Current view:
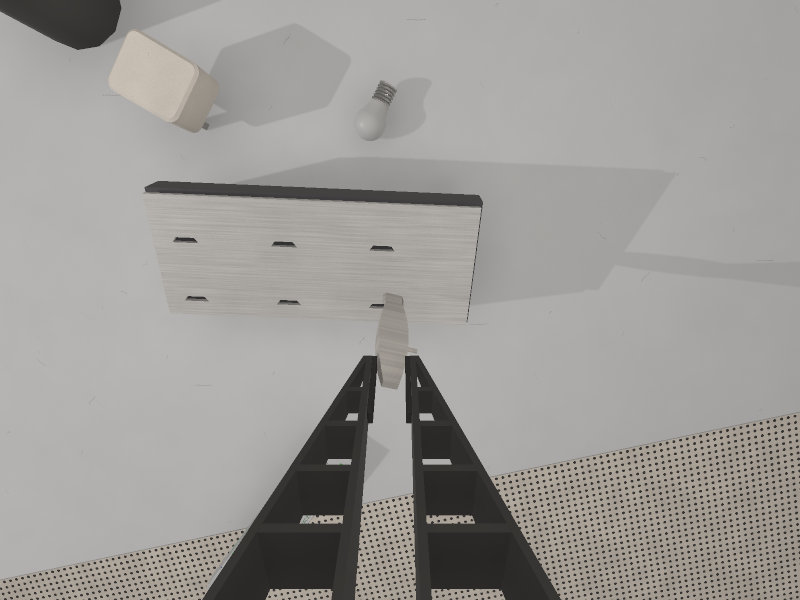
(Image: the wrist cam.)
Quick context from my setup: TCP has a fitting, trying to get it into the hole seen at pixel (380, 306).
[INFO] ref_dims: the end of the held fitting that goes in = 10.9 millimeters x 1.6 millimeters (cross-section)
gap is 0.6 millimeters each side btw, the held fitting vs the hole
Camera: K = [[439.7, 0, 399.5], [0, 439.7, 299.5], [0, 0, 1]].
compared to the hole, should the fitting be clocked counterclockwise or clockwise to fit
counterclockwise
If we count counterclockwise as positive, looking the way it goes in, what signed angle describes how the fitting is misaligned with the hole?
-13°
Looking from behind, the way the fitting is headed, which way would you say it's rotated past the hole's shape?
Clockwise.
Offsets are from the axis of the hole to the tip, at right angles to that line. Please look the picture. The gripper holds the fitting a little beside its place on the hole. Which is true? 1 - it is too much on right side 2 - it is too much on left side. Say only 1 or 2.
1
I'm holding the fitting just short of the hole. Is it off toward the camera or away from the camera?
It's off toward the camera.
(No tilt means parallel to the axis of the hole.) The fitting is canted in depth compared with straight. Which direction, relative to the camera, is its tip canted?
Toward the camera
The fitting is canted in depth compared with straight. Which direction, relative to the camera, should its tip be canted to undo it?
Away from the camera
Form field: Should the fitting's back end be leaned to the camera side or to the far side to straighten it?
The back end should be leaned 6° to the camera side.
